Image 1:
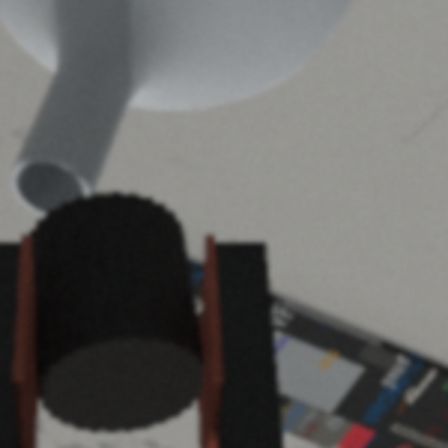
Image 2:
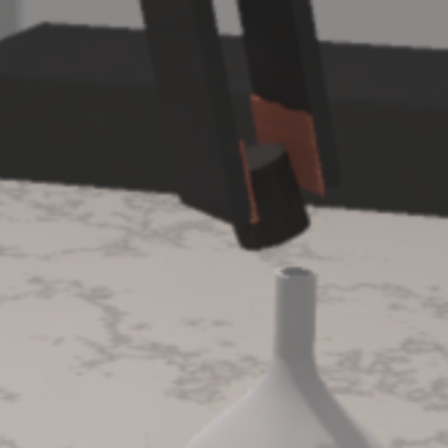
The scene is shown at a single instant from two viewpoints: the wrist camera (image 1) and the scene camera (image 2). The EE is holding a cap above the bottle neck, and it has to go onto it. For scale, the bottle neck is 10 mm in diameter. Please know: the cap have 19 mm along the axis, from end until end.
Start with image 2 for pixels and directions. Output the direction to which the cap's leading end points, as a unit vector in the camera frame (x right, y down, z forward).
[0.32, 0.90, 0.29]

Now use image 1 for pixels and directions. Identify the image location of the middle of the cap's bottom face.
(105, 244)

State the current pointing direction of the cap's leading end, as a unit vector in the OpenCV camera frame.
[-0.10, -0.82, 0.56]

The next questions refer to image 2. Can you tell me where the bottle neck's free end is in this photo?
(296, 272)

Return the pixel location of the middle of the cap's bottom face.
(275, 233)

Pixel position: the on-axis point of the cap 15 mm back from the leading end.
(254, 174)

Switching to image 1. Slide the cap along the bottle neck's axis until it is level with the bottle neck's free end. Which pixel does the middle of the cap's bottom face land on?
(131, 174)

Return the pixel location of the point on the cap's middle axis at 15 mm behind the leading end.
(119, 356)

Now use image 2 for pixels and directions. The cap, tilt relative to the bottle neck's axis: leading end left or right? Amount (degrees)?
right, 20 deg

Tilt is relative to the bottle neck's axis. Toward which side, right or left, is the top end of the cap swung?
left

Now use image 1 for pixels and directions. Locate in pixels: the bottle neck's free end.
(50, 189)

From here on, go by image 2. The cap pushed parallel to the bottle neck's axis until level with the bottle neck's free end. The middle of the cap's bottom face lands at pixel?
(273, 281)

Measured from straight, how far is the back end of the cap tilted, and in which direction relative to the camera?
7°, toward the camera

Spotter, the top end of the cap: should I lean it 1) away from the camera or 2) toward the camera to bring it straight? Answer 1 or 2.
1

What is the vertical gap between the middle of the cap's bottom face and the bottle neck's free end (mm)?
12 mm

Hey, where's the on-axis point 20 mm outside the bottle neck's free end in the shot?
(300, 189)

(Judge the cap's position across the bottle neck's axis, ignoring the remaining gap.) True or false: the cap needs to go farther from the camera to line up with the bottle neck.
True

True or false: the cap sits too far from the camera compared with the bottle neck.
False
